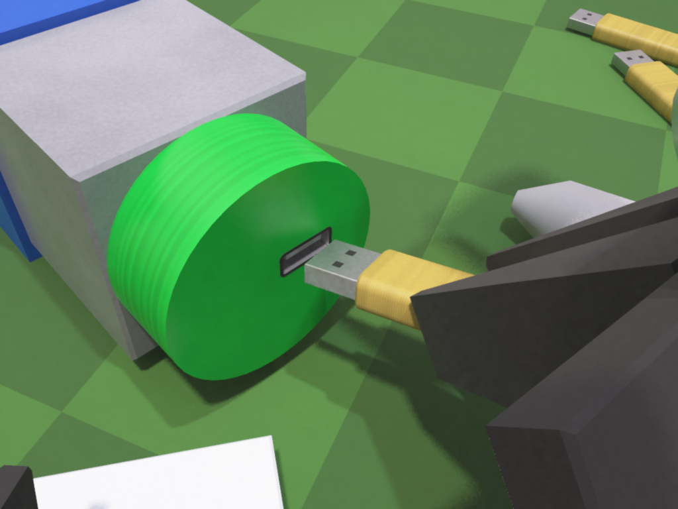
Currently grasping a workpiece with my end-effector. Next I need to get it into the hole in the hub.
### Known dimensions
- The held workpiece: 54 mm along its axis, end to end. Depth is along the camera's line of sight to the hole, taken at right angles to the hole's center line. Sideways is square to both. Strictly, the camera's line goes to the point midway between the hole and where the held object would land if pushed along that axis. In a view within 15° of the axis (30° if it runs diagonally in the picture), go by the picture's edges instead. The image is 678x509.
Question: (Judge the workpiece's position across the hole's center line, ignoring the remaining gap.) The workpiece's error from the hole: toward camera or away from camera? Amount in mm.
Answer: Toward camera, 1.0 mm.

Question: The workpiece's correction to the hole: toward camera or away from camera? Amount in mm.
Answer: Away from camera, 1.0 mm.

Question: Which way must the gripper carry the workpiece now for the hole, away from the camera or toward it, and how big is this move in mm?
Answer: Away from the camera, 1.0 mm.

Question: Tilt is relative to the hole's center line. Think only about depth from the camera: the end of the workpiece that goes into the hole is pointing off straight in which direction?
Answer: Toward the camera

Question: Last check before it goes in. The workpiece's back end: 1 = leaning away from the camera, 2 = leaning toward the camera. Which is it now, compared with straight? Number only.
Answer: 1

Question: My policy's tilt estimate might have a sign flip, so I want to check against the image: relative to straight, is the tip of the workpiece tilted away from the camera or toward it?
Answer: The tip is tilted toward the camera.

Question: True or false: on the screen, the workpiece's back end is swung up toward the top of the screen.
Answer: True

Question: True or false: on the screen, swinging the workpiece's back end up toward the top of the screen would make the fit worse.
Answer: True

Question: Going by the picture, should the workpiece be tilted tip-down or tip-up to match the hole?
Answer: tip-up

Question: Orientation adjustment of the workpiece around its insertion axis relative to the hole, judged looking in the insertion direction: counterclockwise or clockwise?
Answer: counterclockwise
